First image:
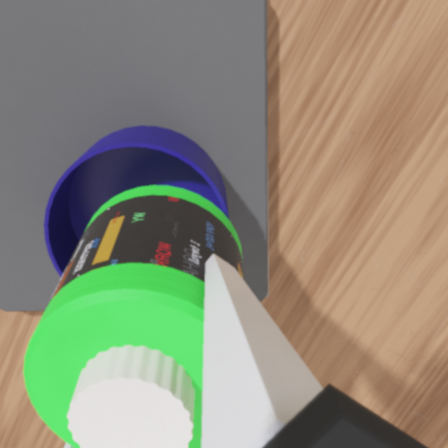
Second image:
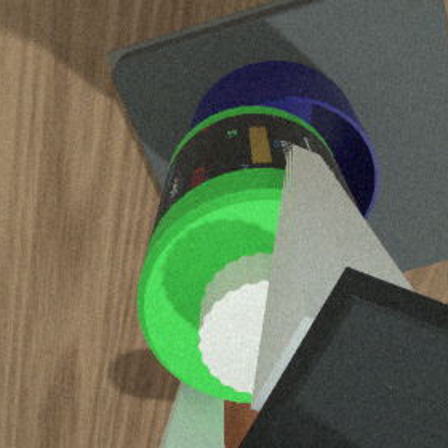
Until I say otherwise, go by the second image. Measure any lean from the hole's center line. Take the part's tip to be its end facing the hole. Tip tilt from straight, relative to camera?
6° away from the camera.
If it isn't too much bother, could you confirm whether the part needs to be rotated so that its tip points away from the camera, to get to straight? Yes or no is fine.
No
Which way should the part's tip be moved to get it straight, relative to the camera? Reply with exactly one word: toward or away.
toward
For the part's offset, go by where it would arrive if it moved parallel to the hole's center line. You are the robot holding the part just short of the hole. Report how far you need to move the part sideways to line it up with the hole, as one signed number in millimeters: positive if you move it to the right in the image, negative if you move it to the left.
+11 mm
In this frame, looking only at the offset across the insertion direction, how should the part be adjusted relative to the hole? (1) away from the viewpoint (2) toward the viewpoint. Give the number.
1
